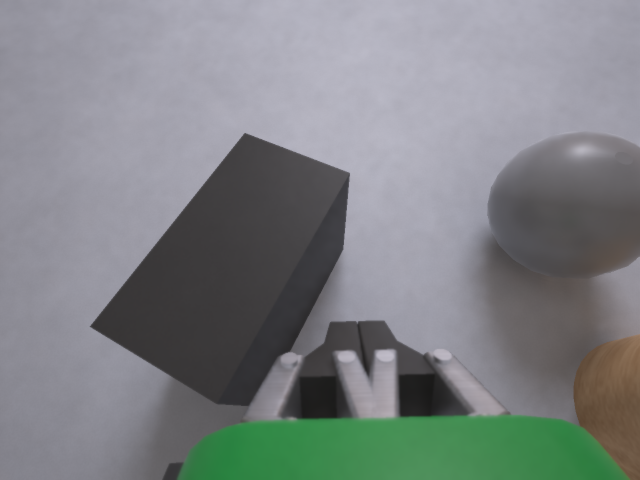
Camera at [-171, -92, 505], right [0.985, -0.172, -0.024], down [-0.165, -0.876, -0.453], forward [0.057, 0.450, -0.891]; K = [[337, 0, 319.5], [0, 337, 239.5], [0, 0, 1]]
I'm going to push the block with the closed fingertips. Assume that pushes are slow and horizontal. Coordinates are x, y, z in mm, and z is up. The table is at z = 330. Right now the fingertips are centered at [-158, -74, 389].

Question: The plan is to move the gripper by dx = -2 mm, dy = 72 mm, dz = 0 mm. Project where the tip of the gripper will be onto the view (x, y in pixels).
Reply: [316, 175]

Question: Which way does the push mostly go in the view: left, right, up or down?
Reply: up

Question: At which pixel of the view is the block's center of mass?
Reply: [253, 276]

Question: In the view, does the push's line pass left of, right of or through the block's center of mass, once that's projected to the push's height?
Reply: Right of it

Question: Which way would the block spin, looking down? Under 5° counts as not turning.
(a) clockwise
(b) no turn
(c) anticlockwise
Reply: c
